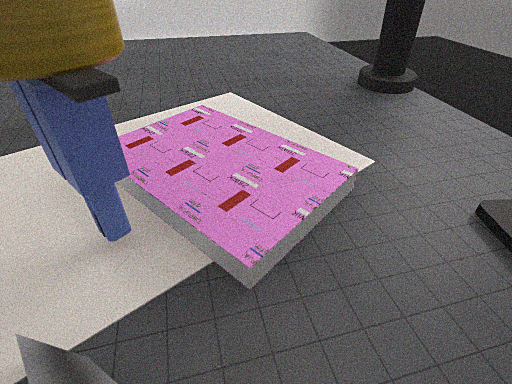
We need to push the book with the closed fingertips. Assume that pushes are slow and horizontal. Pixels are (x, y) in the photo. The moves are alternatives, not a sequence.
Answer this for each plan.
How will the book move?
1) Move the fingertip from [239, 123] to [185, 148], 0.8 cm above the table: It slides, and turns counterclockwise by about 25° (seen from above).
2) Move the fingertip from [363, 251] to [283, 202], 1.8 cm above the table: It slides along with almost no turn.
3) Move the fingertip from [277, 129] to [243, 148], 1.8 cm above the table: It slides along with almost no turn.
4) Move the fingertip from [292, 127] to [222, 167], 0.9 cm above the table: It slides along with almost no turn.
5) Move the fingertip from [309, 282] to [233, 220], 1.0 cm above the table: It slides, and turns clockwise by about 10° (seen from above).
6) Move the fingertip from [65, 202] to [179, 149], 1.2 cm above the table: It slides, and turns clockwise by about 25° (seen from above).
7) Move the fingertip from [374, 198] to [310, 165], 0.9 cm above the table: It slides, and turns counterclockwise by about 15° (seen from above).
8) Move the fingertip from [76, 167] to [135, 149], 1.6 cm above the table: It slides, and turns clockwise by about 15° (seen from above).
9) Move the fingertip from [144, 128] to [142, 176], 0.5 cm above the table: It slides, and turns counterclockwise by about 25° (seen from above).
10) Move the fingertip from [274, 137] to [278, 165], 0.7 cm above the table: It slides, and turns clockwise by about 15° (seen from above).
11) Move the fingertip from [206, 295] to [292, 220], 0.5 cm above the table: It slides, and turns counterclockwise by about 25° (seen from above).
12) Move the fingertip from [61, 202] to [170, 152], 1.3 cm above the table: It slides, and turns clockwise by about 20° (seen from above).
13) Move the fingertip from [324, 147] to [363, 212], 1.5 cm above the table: It slides, and turns clockwise by about 20° (seen from above).
